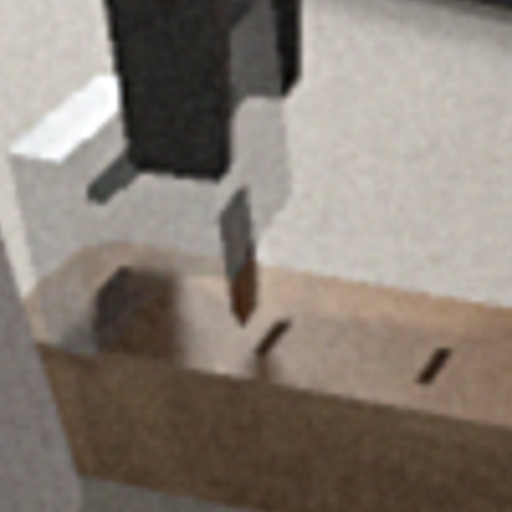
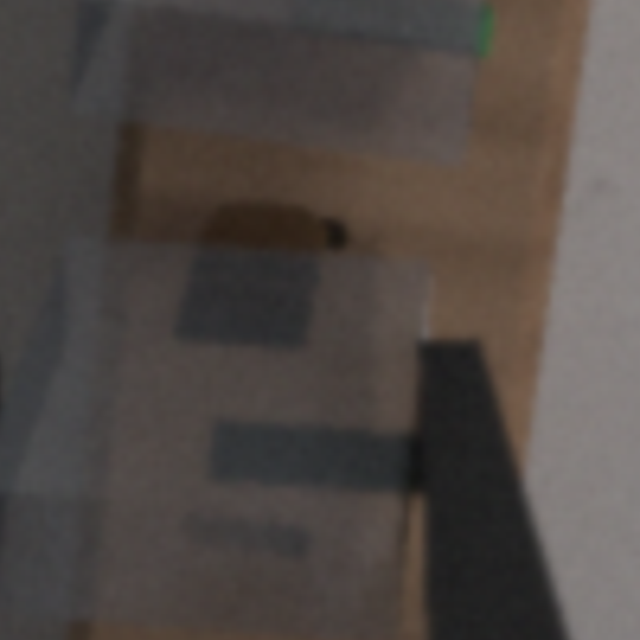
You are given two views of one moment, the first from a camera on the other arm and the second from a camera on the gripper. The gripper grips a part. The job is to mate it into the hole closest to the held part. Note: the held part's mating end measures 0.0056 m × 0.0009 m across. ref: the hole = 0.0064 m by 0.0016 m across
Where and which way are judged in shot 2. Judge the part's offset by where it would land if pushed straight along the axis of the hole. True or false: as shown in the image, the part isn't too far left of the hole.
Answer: False

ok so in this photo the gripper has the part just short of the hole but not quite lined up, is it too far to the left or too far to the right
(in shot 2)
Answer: too far to the left

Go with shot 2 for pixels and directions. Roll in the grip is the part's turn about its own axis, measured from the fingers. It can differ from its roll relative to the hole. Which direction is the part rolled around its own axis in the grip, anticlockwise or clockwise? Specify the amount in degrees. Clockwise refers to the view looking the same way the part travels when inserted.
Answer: Clockwise, 3°

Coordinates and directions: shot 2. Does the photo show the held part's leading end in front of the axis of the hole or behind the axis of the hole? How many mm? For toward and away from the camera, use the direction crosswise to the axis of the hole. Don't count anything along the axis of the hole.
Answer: In front, 2 mm

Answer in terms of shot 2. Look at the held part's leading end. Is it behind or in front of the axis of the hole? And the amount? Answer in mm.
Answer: In front, 2 mm
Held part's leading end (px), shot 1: (248, 317)
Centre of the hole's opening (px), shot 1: (272, 336)
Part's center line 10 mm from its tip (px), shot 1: (235, 223)
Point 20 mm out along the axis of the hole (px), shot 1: (248, 145)
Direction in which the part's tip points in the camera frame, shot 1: [-0.03, 0.79, 0.61]
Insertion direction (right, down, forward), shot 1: [-0.03, 0.79, 0.61]
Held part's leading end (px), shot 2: (271, 207)
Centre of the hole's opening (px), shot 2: (281, 227)
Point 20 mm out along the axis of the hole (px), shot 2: (229, 451)
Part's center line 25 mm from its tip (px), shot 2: (198, 502)
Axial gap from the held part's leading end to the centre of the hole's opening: 2 mm
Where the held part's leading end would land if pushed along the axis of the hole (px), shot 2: (276, 187)
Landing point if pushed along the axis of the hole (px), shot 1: (251, 336)
